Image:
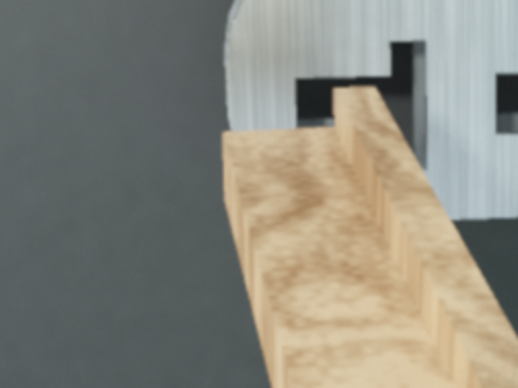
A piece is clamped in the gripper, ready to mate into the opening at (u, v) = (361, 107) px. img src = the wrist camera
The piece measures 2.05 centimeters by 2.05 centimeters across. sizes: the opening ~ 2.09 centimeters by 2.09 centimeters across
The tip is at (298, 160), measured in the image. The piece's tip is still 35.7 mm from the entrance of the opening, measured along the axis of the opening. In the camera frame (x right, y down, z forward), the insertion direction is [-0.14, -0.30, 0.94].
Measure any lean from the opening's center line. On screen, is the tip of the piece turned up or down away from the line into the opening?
up

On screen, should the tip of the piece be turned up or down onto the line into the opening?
down

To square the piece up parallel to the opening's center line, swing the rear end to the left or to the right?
Left

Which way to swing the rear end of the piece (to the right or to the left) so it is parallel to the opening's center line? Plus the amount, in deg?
Left, 4°
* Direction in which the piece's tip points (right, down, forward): [-0.22, -0.43, 0.88]
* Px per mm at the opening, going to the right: 6.3
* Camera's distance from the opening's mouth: 25.5 cm
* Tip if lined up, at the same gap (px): (385, 155)
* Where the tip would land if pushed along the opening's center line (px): (286, 111)
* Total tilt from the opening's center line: 9°
